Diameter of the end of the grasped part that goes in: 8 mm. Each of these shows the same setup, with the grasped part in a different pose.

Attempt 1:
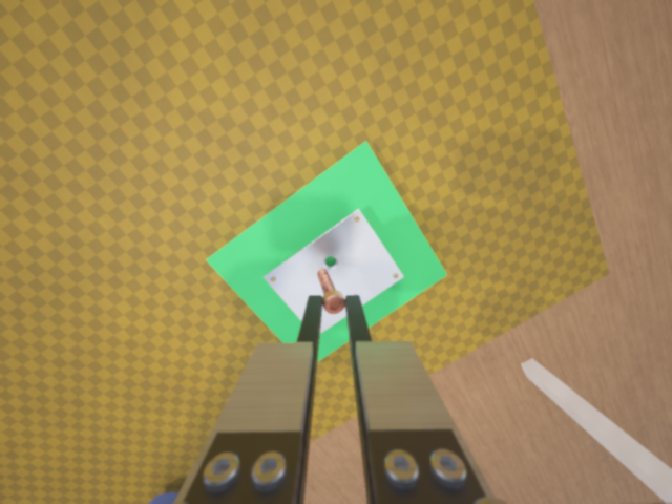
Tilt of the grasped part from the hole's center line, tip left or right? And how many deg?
left, 6.6°

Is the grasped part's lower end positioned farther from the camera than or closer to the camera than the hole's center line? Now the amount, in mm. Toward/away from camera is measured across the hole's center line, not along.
closer, 3 mm
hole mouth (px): [330, 262]

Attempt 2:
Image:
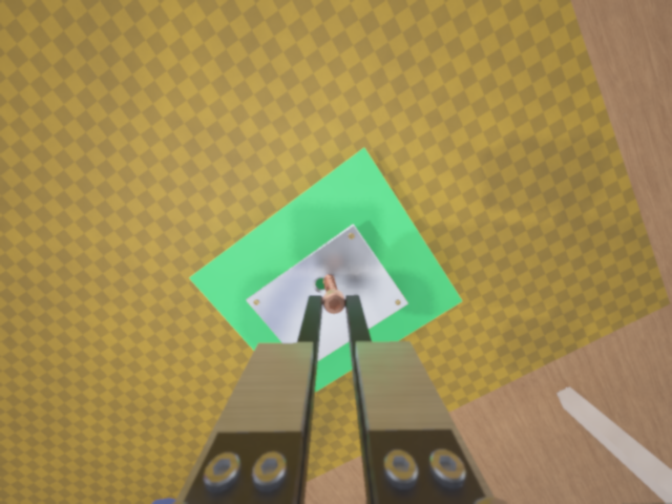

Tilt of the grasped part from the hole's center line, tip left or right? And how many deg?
left, 5.1°

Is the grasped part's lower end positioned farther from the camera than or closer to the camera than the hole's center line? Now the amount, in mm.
closer, 5 mm
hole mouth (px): [321, 285]
